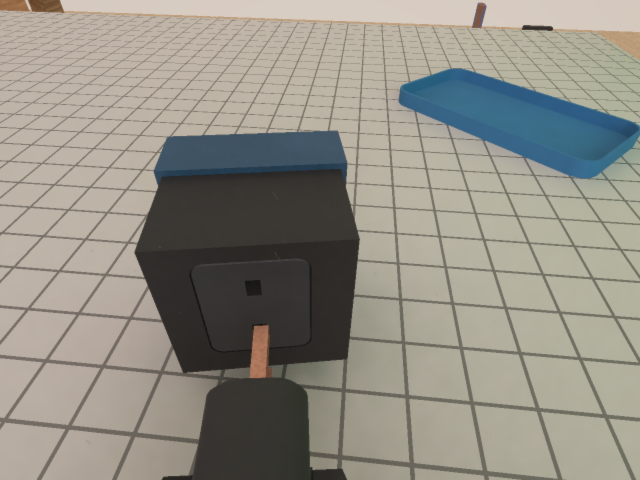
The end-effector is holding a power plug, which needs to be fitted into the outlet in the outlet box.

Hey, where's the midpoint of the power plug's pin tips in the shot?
(264, 352)
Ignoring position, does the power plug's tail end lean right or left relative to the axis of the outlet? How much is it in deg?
left, 3°
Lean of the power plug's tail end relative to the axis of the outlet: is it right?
no
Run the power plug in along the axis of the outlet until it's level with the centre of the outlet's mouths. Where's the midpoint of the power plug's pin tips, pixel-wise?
(264, 312)
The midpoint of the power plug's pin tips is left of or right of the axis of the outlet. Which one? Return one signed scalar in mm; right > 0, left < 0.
2.5
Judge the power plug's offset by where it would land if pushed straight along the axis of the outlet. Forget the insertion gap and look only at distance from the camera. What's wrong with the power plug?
Too far from the camera.
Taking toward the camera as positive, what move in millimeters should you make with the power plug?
1.1 mm
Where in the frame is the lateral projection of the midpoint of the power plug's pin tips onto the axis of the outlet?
(255, 350)
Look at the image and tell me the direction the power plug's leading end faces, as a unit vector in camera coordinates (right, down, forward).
[-0.05, -0.66, 0.75]
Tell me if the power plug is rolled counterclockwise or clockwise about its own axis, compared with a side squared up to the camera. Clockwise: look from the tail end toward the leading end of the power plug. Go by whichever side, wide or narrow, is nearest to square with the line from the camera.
counterclockwise
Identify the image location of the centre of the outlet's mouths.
(256, 310)
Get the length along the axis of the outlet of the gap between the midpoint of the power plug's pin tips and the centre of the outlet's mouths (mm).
15.4 mm
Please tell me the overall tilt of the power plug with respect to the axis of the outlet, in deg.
3°
